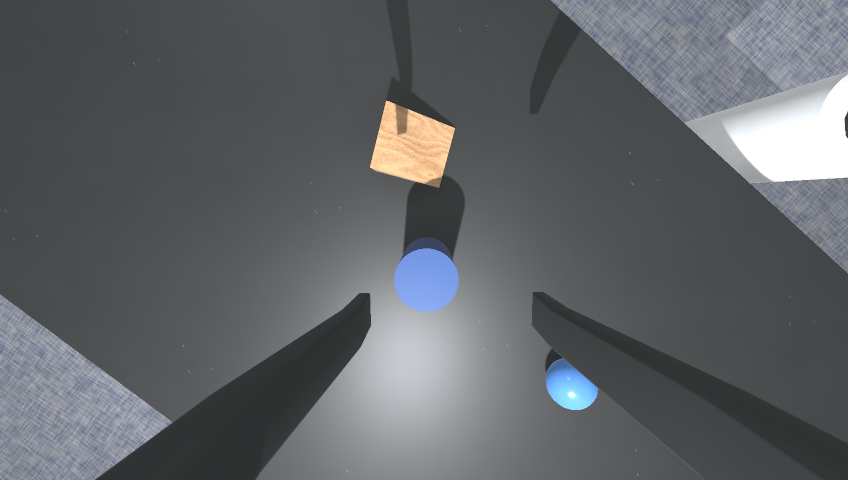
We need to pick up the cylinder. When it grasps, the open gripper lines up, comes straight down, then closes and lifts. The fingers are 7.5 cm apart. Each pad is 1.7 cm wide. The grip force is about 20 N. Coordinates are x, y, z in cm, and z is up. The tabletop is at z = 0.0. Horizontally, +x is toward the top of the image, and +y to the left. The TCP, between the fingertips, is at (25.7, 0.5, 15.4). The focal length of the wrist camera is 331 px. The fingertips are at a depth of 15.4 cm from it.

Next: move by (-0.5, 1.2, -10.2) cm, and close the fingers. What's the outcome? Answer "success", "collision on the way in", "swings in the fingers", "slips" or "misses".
success

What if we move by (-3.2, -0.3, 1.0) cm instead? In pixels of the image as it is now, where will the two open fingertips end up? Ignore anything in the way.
(375, 386) and (544, 386)

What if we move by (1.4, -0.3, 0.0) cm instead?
(375, 280) and (538, 279)

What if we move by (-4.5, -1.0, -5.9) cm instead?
(402, 347) and (516, 346)

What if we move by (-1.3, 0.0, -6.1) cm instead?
(387, 298) and (502, 298)

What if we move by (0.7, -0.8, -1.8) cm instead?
(391, 285) and (536, 284)

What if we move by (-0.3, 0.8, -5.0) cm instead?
(372, 288) and (494, 287)

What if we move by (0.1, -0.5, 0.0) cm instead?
(382, 309) and (543, 308)

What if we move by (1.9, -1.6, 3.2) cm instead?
(398, 288) and (607, 287)
